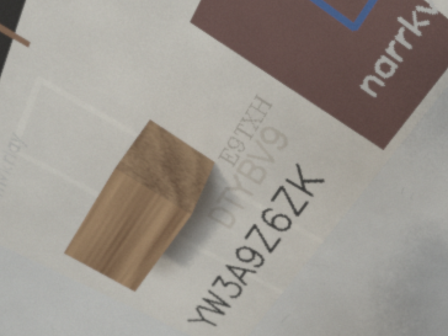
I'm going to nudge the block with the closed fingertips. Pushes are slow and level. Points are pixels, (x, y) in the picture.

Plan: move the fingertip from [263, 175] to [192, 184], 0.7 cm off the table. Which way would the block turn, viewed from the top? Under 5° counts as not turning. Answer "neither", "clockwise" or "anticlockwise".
anticlockwise
